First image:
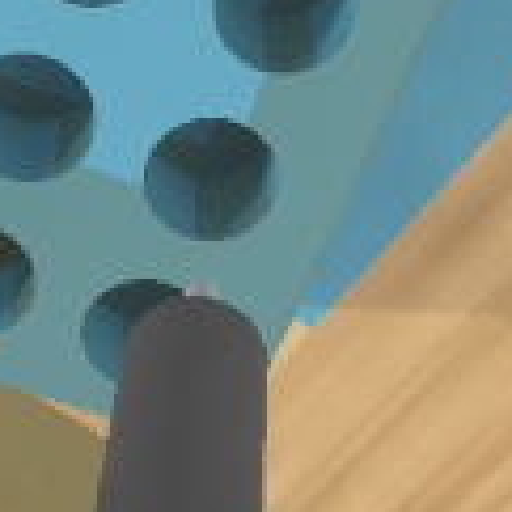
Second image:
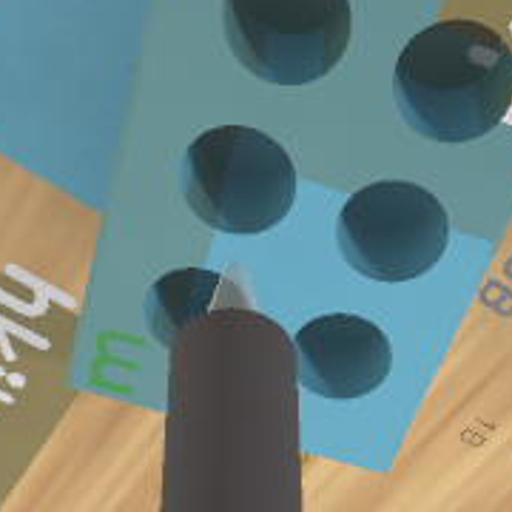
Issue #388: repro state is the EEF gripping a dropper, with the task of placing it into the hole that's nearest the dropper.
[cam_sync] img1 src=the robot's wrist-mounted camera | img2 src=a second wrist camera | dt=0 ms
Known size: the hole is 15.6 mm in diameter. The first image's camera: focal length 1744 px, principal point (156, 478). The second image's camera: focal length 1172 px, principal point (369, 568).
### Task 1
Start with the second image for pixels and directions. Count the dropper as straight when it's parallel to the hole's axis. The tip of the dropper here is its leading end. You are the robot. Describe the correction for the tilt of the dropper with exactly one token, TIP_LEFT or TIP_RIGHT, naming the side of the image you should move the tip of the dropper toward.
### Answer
TIP_RIGHT
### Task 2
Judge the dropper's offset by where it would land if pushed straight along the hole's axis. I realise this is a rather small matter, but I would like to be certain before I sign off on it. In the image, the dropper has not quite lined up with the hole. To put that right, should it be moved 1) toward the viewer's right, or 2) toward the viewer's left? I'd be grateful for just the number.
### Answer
2
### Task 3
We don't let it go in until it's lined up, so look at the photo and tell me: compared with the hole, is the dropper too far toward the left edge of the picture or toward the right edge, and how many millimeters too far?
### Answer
Toward the right edge, 1.1 mm
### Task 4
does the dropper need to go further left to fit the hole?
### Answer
yes
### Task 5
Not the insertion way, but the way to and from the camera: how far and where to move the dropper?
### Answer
1.0 mm farther from the camera
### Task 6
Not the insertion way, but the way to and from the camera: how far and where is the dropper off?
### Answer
1.0 mm too close to the camera
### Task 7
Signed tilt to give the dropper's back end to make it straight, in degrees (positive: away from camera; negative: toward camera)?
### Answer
-4°
